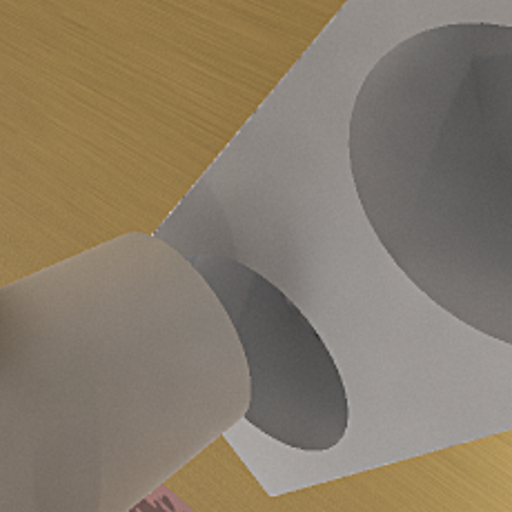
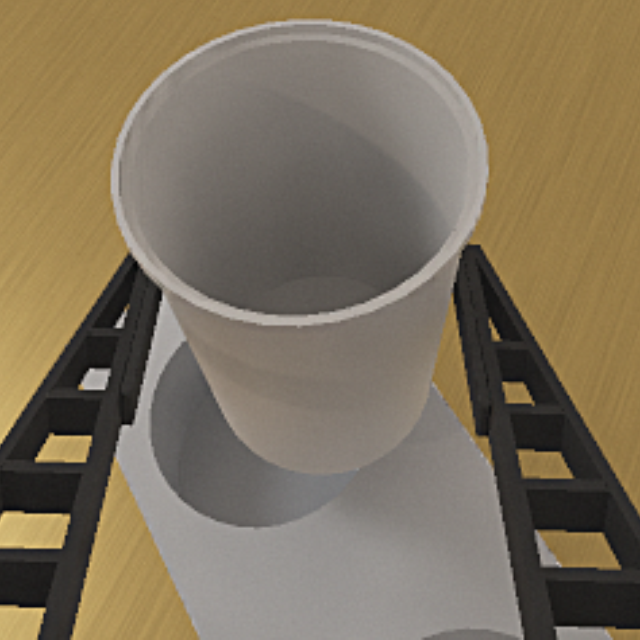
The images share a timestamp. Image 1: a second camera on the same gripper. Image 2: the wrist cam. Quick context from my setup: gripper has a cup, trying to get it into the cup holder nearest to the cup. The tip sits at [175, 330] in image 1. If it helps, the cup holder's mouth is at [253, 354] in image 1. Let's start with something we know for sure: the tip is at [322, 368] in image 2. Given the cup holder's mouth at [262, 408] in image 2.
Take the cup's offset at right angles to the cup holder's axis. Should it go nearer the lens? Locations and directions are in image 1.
No
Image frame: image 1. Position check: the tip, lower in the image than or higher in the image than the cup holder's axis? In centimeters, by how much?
1.16 cm higher
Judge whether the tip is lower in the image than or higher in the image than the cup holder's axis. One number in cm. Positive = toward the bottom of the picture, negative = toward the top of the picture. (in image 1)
-1.16
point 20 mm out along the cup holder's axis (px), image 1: [171, 417]
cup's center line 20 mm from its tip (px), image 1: [81, 386]
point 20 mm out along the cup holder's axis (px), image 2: [243, 359]
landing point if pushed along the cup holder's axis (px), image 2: [330, 395]
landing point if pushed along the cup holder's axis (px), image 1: [223, 294]
